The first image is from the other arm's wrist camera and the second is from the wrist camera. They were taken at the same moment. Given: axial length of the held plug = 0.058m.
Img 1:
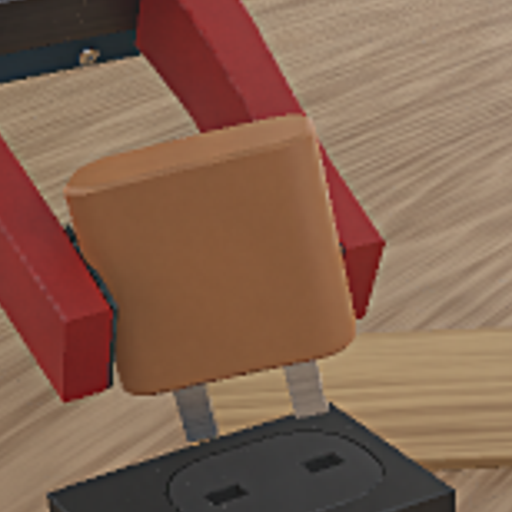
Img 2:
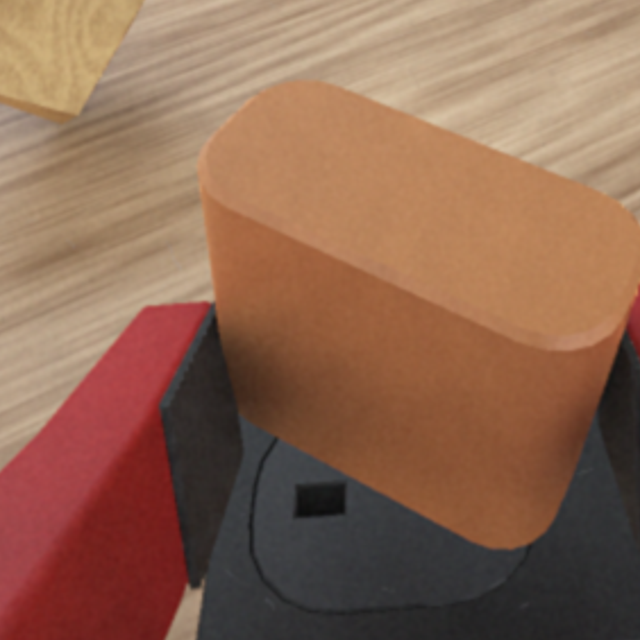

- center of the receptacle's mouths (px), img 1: [274, 477]
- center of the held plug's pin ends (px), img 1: [257, 424]
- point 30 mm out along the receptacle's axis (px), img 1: [264, 340]
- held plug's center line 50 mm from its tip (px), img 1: [197, 189]
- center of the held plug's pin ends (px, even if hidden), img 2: [393, 472]
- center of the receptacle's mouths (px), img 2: [393, 493]
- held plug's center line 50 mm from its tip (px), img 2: [414, 243]
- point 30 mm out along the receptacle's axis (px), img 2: [370, 370]
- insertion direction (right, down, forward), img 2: [0.07, 0.78, 0.62]
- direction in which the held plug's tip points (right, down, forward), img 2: [-0.08, 0.74, 0.67]
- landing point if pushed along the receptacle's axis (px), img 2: [401, 513]
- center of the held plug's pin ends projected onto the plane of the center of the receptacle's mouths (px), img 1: [261, 473]
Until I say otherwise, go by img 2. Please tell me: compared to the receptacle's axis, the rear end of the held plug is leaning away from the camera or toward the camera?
toward
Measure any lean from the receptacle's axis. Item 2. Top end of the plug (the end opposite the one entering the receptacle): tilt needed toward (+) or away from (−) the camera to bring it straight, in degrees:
-6°
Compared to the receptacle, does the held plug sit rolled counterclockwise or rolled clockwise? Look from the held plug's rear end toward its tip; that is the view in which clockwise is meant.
clockwise
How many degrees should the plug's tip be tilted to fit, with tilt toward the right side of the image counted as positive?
7°
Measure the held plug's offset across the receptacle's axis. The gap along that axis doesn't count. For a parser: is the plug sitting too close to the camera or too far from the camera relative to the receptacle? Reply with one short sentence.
It is too close to the camera.
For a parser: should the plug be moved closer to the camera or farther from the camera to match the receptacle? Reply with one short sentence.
It should be moved farther from the camera.
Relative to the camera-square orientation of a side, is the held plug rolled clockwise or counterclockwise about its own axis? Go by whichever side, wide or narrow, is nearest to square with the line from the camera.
clockwise
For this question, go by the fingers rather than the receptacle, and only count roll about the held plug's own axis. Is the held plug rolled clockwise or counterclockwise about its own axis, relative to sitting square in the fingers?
clockwise
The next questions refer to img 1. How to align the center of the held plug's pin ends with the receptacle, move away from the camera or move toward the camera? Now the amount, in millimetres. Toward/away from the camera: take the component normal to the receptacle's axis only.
toward, 2.4 mm
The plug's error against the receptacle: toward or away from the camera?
Away
